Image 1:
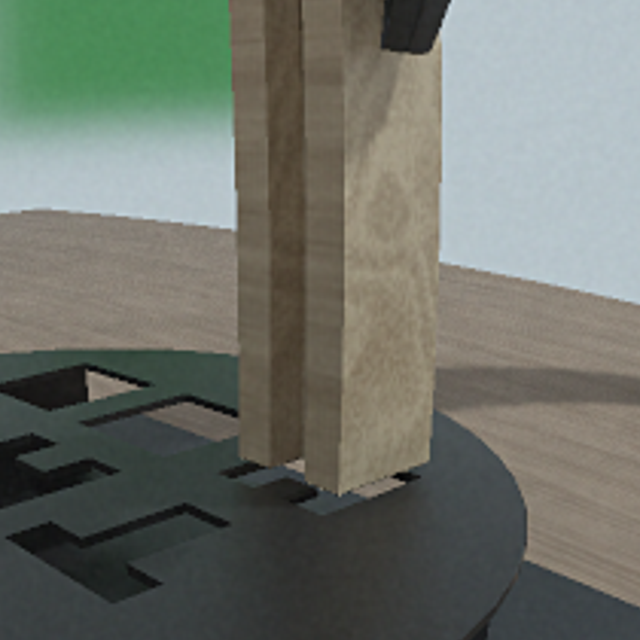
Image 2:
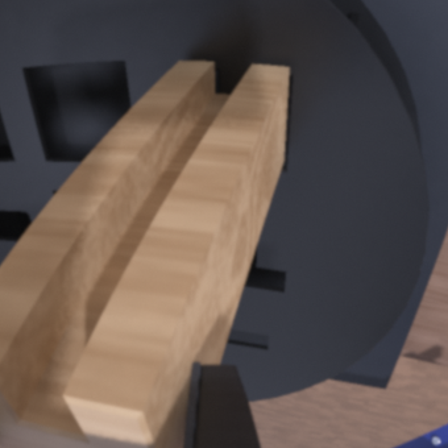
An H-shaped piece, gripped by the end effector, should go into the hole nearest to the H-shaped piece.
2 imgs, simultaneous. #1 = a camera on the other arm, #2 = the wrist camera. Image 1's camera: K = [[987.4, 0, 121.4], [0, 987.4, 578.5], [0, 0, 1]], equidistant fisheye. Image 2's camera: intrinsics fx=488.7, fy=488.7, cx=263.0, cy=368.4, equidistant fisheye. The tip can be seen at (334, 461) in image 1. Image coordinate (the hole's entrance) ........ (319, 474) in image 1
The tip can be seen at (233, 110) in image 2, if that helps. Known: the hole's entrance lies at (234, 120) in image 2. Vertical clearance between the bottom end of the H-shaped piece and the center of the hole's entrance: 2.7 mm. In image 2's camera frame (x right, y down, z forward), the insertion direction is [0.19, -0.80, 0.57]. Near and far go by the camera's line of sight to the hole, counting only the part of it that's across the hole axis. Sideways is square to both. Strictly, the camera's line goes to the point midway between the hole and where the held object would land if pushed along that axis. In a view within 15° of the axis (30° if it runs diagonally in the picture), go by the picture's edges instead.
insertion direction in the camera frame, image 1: [0.05, 0.89, 0.45]
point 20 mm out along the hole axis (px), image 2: (219, 146)
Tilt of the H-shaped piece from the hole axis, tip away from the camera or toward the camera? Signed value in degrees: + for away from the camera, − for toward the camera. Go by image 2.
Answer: 0.2
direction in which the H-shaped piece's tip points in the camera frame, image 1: [0.05, 0.89, 0.45]
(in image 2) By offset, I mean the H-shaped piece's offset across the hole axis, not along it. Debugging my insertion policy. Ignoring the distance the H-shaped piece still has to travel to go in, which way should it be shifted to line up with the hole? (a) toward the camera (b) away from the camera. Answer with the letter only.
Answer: b
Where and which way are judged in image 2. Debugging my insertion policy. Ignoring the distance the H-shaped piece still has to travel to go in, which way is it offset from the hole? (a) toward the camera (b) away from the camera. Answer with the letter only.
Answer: a
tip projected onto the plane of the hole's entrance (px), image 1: (334, 470)
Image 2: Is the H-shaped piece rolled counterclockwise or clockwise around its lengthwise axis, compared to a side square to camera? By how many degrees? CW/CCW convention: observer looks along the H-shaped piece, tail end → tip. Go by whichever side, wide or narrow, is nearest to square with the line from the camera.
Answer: counterclockwise, 27.8°
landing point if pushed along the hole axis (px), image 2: (235, 107)
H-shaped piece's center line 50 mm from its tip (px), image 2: (188, 188)
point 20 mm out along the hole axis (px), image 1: (321, 401)
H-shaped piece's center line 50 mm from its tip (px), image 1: (338, 273)
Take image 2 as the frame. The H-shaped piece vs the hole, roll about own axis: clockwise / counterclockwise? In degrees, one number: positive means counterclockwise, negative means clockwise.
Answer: 0.0
